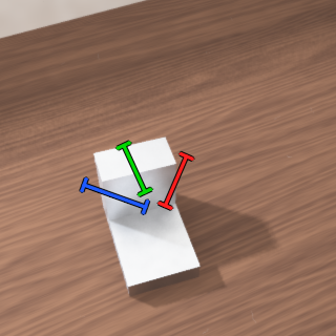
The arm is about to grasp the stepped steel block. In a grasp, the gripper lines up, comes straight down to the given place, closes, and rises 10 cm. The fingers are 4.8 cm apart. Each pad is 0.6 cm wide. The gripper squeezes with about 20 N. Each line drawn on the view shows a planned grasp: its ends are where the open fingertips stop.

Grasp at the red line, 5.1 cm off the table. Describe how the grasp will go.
A finger catches its edge, and pushes it aside.
